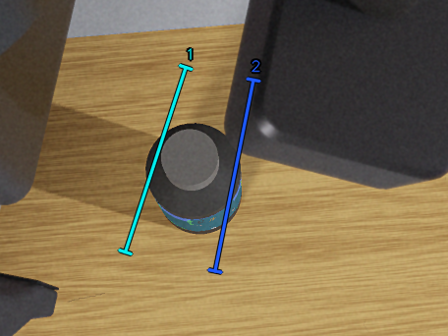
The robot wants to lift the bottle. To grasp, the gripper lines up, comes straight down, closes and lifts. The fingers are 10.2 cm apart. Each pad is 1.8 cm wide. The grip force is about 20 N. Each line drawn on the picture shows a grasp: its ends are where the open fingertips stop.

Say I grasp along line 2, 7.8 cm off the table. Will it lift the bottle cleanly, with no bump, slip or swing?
No.
